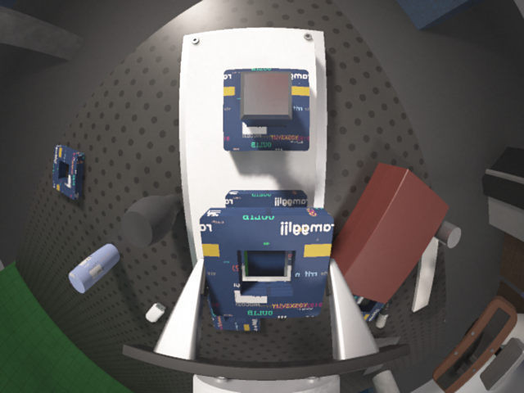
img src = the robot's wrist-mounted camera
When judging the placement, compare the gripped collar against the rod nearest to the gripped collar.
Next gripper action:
Move the gripped collar 0.004 m away from the camera. Then push it straight on.
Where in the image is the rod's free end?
(266, 261)
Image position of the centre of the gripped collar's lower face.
(266, 261)
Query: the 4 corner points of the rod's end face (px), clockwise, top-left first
(246, 244), (285, 244), (284, 275), (248, 275)
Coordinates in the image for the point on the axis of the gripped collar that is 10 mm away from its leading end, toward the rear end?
(266, 271)
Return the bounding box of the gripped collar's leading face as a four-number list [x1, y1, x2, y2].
[206, 207, 326, 300]
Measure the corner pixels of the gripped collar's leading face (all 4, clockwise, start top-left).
(206, 207), (326, 207), (315, 300), (217, 300)
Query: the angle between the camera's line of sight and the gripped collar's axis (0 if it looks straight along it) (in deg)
30 degrees
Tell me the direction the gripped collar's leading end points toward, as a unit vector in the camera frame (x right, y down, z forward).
[0.00, -0.24, 0.97]
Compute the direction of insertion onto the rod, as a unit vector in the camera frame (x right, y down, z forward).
[0.00, -0.26, 0.96]
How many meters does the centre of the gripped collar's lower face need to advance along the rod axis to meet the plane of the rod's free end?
0.007 m
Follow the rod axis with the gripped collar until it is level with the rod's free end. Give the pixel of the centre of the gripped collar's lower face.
(266, 254)
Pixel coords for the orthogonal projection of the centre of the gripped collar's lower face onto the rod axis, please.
(266, 267)
